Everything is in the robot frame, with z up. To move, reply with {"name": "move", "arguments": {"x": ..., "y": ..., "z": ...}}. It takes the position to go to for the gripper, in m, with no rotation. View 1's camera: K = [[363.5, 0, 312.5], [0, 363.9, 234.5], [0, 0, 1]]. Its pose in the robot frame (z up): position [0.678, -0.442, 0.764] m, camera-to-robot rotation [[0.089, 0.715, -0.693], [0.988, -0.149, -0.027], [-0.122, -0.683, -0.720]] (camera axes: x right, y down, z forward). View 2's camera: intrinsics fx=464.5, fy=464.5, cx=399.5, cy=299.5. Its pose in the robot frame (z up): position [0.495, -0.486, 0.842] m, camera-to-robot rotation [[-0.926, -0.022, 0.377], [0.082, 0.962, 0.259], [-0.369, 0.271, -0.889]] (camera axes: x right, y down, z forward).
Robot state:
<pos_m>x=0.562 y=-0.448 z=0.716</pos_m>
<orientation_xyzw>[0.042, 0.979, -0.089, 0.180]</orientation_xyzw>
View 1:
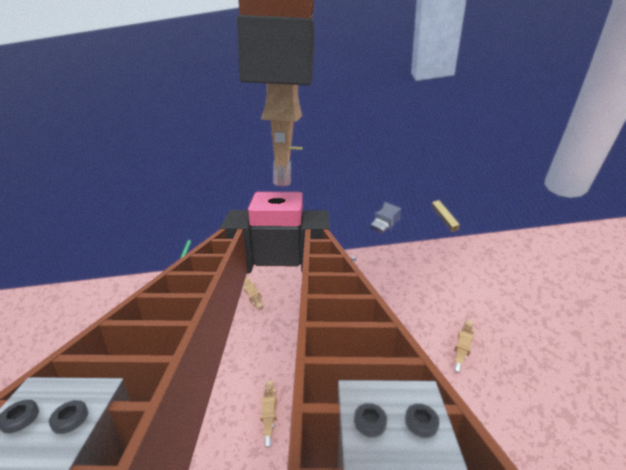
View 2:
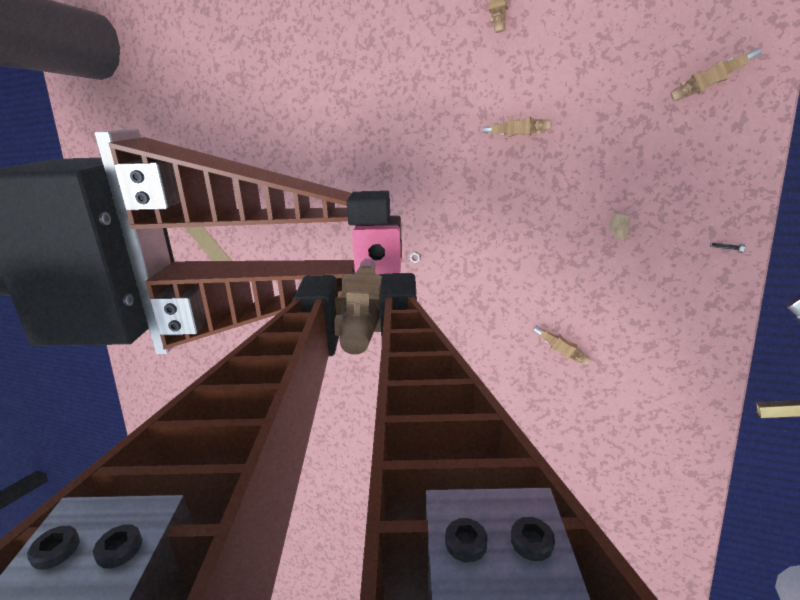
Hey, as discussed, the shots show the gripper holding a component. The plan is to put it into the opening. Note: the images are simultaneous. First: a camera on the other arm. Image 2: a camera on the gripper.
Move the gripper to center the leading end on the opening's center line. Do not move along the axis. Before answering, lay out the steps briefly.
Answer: Now at x=0.562 y=-0.448 z=0.716
Move by x=-0.003 y=-0.002 z=-0.001
x: 0.562 - 0.003 = 0.559
y: -0.448 - 0.002 = -0.450
z: 0.716 - 0.001 = 0.715
Final answer: {"name": "move", "arguments": {"x": 0.559, "y": -0.450, "z": 0.715}}
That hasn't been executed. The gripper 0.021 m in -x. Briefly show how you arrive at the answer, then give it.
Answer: Now at x=0.562 y=-0.448 z=0.716
Move by x=-0.021 y=0.000 z=0.000
x: 0.562 - 0.021 = 0.541
y: -0.448 + 0.000 = -0.448
z: 0.716 + 0.000 = 0.716
Final answer: {"name": "move", "arguments": {"x": 0.541, "y": -0.448, "z": 0.716}}
